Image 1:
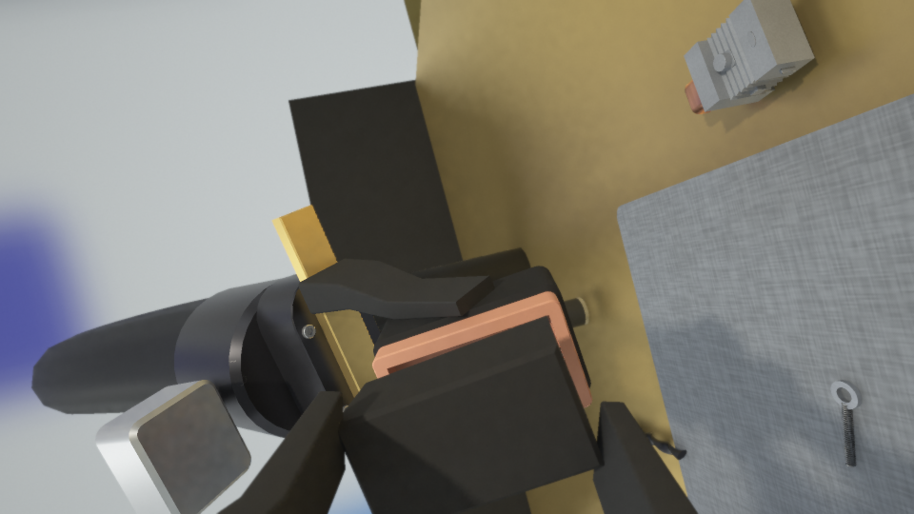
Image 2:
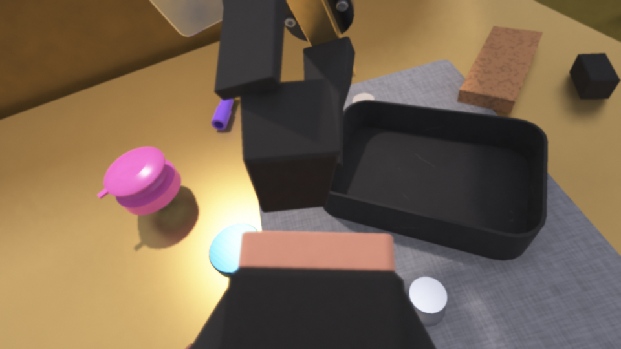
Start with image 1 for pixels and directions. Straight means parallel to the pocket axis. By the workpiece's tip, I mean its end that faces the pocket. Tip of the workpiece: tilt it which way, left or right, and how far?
3° to the left
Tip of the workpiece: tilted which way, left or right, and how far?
3° to the right
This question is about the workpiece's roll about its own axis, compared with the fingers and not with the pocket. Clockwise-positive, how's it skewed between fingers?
-24°
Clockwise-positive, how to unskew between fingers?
+24°
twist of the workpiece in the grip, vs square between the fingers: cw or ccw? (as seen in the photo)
ccw
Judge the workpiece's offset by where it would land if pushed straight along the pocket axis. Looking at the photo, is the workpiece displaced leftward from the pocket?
Yes
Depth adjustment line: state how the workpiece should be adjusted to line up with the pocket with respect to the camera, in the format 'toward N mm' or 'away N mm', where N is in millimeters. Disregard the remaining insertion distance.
away 6.8 mm
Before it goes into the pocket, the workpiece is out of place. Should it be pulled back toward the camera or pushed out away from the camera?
Pushed out
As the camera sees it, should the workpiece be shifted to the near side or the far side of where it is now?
the far side
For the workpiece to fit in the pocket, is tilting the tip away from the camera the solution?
No
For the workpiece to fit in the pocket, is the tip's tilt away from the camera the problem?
Yes
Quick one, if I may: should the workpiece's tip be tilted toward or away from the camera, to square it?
Toward
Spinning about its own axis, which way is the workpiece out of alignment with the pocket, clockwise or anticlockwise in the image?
It's out anticlockwise.
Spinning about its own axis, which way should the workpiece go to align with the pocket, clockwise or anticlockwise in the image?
It should go clockwise.
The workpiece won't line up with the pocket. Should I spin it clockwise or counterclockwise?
Spin it 2° clockwise.
